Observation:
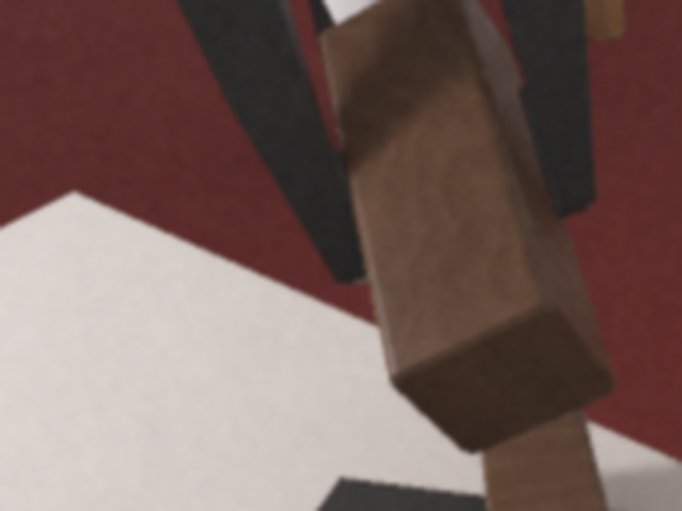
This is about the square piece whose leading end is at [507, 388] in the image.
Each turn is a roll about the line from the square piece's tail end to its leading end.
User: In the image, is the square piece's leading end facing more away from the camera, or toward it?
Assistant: Toward
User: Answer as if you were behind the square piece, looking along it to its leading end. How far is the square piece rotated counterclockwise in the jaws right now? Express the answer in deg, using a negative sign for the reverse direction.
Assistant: -14
